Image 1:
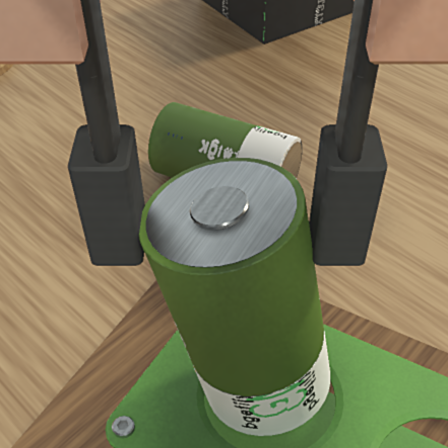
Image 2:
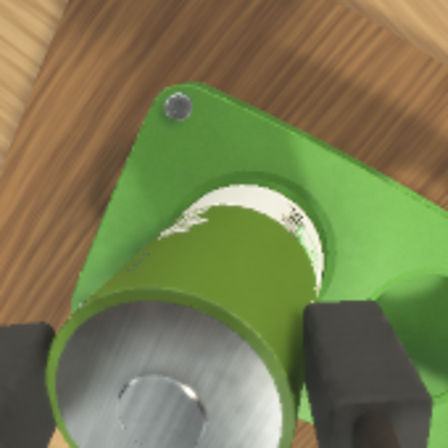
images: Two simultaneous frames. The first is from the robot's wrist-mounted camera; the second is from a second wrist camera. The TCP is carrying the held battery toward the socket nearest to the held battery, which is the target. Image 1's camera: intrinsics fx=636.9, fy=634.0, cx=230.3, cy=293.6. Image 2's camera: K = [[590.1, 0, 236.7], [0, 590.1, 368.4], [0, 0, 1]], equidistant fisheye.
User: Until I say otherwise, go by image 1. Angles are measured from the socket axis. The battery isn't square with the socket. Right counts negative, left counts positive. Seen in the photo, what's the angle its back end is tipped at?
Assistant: 11.2°
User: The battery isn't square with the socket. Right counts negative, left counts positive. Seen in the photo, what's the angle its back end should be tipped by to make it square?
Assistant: -11.2°
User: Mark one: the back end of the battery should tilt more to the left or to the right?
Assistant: right
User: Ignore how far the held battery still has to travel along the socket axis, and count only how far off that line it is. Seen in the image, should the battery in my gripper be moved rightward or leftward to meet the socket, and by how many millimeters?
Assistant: Rightward, 1.0 mm
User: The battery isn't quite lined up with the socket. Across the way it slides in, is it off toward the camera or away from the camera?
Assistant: away
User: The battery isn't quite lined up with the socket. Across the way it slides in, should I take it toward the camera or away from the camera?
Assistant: toward
